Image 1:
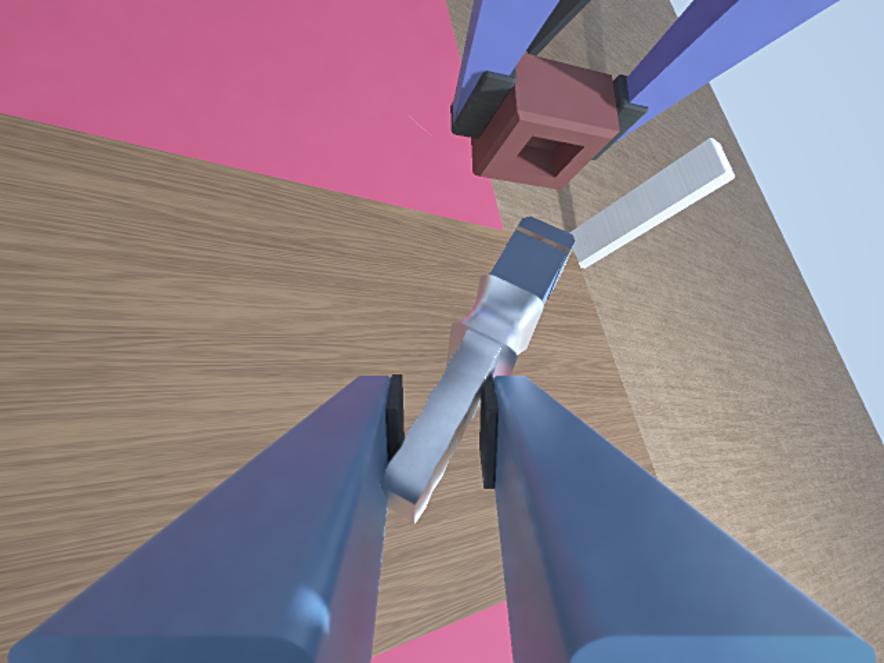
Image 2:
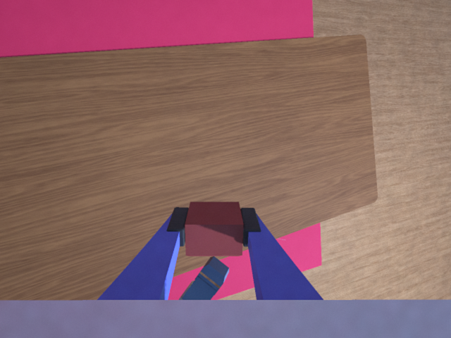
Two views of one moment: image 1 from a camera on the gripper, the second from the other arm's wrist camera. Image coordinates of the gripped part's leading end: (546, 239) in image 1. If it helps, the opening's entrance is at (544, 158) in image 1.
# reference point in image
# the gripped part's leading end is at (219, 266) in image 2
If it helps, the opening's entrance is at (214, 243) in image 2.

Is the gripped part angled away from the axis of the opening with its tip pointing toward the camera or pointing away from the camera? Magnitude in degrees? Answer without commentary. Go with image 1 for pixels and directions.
away, 19°
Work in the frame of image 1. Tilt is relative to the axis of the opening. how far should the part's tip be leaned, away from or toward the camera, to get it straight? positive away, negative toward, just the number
-19°
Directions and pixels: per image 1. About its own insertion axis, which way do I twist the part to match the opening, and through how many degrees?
Clockwise, through 19 degrees.
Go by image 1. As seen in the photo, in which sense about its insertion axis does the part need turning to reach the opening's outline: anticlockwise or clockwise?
clockwise
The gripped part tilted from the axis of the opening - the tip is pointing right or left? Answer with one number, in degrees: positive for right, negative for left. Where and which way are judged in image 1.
26
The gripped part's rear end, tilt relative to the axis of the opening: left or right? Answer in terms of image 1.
left
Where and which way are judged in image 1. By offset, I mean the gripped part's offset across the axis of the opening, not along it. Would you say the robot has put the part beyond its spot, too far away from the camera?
Yes
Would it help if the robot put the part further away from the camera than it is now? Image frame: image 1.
No
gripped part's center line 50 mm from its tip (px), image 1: (444, 423)
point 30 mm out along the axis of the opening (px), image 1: (556, 281)
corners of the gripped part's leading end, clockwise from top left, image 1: (530, 216), (572, 234), (562, 260), (523, 243)
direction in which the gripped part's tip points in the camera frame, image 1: [0.47, -0.77, 0.42]
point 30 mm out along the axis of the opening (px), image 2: (214, 295)
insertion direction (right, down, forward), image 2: [0.02, -0.96, -0.28]
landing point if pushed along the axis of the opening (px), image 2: (219, 236)
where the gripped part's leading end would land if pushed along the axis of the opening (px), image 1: (540, 173)
